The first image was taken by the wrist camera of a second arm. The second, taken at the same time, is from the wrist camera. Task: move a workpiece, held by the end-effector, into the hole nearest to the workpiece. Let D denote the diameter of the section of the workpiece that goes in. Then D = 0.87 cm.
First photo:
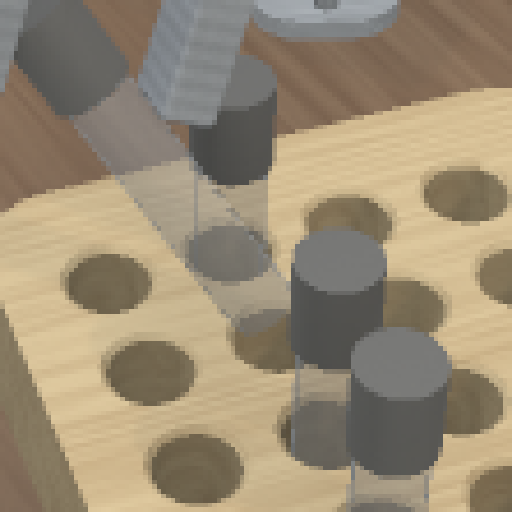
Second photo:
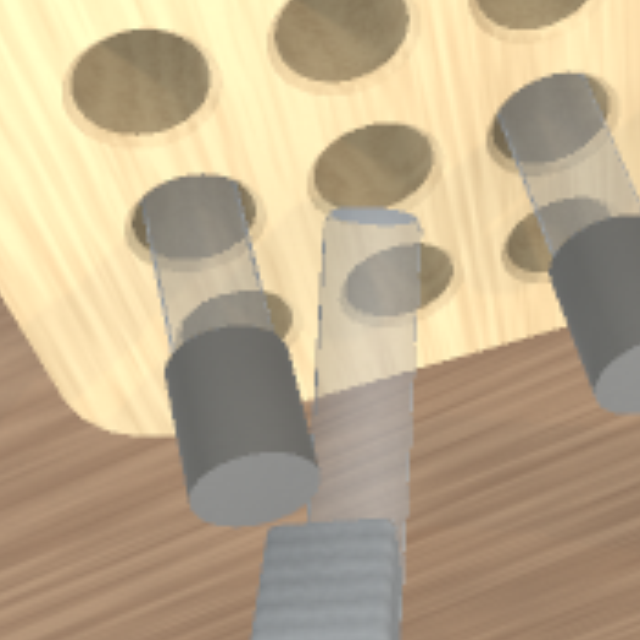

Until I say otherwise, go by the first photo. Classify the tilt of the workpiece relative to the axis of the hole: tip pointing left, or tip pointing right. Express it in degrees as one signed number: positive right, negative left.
34

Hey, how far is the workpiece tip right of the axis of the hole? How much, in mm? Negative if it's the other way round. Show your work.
Tip at (265, 311), hole at (277, 335)
Gap along the axis ≈ 3.6 mm
Pushed straight in, it lands at (264, 331)
Its miss has a component of 12.6 px left
Scale that way ≈ 8.1 px/mm
Offset = 12.6 / 8.1 = 1.6 mm
Answer: -1.6

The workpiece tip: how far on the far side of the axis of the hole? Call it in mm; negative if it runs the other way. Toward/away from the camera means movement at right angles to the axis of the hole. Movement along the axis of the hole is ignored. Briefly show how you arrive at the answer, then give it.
The first photo: tip at (265, 311), hole at (277, 335)
The second photo: tip at (373, 216), hole at (376, 175)
Let g be the gap along the axis, d the offset away from the first photo's camera, and s the offset to the right in the first photo
s ≈ -1.6 mm
In the first photo it looks 3.0 mm out along the axis: 0.69 g + 0.72 d = 3.0
In the second photo it looks 3.4 mm out along the axis: 0.74 g - 0.29 d - 0.6 s = 3.4
Solving: g = 3.6 mm, d = 0.7 mm
Answer: 0.7

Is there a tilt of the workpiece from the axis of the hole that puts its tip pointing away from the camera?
no
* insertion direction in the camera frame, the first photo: [0.07, 0.73, 0.68]
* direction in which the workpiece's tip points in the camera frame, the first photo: [0.59, 0.70, 0.40]
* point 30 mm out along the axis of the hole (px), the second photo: (463, 450)
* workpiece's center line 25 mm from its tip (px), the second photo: (358, 499)
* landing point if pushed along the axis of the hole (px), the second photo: (364, 187)

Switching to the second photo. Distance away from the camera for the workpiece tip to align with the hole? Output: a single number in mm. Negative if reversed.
-1.1

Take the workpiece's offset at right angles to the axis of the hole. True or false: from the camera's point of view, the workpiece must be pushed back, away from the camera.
False
